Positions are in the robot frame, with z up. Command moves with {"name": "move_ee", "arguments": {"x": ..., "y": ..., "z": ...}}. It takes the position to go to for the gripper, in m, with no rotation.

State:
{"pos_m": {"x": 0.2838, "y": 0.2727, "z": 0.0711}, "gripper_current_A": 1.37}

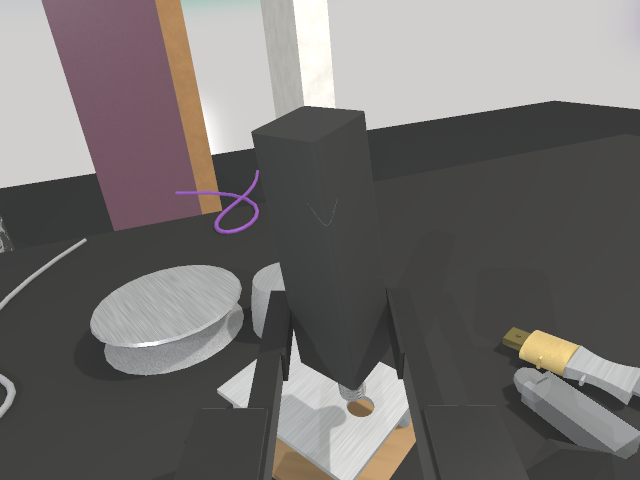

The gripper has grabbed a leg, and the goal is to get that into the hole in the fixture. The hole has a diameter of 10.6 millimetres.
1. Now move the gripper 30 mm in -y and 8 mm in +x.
{"name": "move_ee", "arguments": {"x": 0.2918, "y": 0.2427, "z": 0.0711}}

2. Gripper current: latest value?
1.37 A
